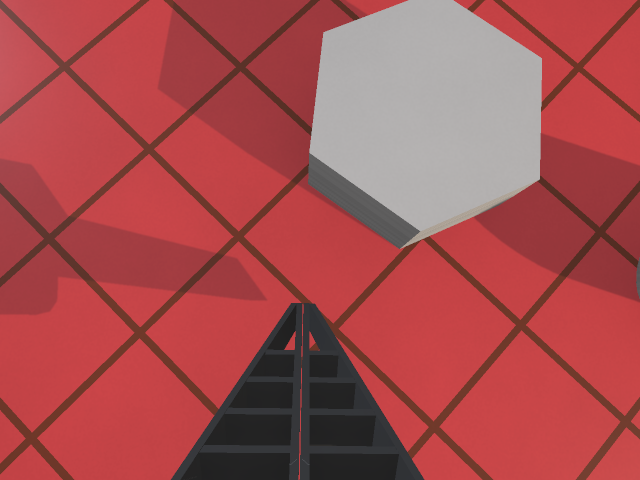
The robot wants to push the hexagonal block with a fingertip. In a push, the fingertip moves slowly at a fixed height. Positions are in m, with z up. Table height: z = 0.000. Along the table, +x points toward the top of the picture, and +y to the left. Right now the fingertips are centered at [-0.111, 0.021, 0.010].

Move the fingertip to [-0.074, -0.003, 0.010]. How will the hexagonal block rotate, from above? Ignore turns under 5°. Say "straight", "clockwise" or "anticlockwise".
straight
